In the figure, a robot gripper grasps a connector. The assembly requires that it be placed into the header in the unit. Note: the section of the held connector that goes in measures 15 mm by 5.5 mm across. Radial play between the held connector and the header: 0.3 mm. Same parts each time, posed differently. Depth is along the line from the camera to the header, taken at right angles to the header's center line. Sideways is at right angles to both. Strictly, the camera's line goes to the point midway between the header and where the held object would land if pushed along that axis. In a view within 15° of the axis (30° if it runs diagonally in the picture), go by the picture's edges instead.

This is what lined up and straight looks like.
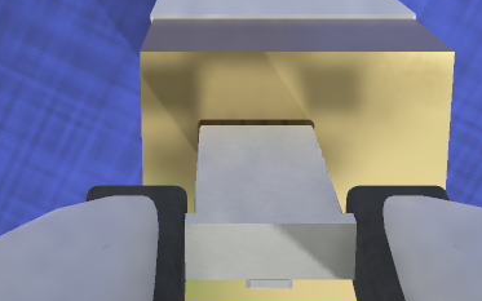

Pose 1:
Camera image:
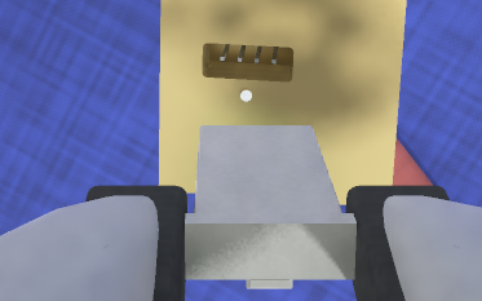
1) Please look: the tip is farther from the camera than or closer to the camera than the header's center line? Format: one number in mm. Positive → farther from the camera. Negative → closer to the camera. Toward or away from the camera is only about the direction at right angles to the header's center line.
2.5
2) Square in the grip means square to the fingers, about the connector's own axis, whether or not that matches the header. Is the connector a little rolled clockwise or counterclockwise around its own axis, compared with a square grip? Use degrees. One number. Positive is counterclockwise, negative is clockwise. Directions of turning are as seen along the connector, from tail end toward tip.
0
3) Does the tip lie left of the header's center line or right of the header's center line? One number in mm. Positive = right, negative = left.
3.8
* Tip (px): x=256, y=143
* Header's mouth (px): x=247, y=62
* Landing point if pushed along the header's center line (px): x=266, y=80

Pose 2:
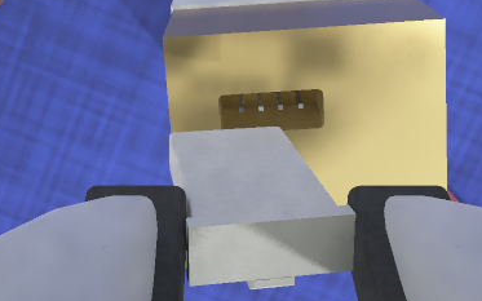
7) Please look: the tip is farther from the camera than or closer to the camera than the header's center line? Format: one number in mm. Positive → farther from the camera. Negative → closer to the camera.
0.1
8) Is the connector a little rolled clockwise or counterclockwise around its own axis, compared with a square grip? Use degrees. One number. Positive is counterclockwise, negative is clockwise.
0
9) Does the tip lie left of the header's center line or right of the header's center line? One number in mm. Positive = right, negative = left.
-6.8
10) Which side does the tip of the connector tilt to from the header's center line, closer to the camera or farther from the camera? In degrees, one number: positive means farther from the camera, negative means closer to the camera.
1
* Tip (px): x=225, y=148
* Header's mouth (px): x=271, y=111
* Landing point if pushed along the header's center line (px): x=226, y=115

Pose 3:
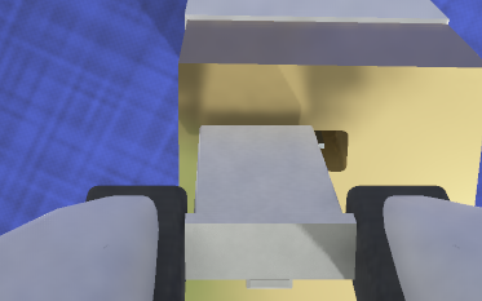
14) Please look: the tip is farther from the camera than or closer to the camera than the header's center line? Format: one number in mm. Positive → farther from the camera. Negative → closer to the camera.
-2.7
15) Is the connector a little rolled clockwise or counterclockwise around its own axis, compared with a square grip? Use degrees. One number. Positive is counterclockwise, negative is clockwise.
0
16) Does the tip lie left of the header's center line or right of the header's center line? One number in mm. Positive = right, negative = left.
-4.5
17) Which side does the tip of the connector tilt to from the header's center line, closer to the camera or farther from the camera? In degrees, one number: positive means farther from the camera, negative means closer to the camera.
4
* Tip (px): x=256, y=143
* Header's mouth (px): x=290, y=150
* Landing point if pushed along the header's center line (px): x=255, y=136

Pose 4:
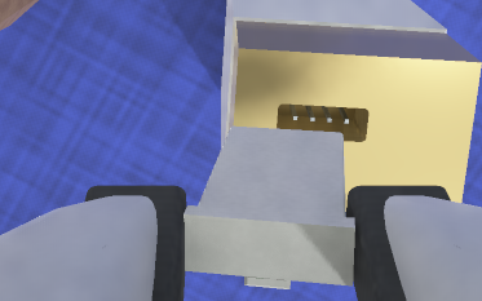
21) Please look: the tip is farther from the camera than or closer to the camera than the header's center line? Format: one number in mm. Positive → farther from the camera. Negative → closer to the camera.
-9.7
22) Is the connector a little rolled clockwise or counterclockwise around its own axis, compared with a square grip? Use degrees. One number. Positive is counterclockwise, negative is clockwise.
0
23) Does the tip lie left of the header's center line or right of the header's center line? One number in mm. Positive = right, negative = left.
-6.4
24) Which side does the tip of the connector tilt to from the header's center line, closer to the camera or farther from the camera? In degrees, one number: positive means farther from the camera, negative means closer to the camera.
5
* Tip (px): x=285, y=148
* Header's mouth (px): x=322, y=123
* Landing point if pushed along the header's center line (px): x=271, y=82

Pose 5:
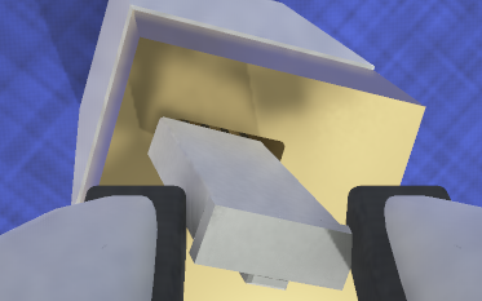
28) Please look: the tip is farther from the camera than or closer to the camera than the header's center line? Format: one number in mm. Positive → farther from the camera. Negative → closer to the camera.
-2.1
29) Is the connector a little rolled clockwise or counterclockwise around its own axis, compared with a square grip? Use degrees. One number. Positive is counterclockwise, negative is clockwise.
-20
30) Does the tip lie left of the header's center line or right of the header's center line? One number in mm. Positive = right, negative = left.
-2.2
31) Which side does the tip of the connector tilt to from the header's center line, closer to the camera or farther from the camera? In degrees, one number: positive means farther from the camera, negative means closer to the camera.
-4
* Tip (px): x=205, y=148
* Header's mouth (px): x=225, y=151
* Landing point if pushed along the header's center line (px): x=204, y=144

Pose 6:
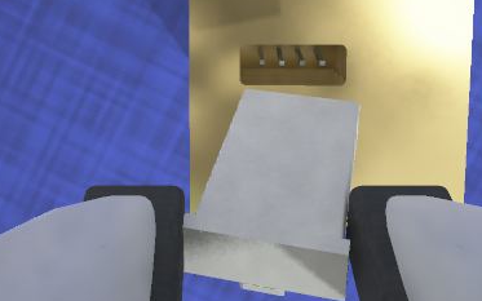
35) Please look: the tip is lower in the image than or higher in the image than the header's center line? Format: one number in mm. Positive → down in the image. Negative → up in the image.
3.3
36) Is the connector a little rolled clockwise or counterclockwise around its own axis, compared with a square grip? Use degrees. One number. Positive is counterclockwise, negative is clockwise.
1
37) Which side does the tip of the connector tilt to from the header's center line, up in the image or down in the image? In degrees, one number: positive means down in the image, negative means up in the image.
-17
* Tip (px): x=300, y=111
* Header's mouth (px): x=293, y=65
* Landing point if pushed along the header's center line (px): x=292, y=86

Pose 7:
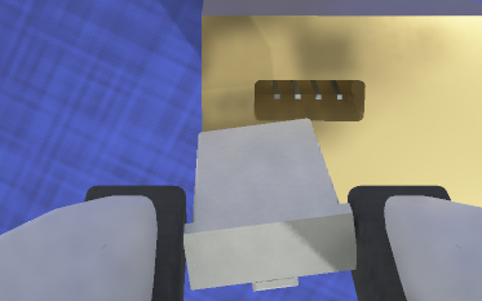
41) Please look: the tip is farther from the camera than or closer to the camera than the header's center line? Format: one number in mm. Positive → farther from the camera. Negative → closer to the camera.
1.7
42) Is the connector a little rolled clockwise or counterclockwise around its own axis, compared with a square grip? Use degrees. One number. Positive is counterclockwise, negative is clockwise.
8
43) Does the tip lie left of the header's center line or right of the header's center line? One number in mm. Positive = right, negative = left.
-8.2
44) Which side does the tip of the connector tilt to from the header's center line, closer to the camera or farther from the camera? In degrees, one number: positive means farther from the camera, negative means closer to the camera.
2
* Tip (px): x=256, y=143
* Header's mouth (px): x=309, y=100
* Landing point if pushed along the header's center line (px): x=254, y=121
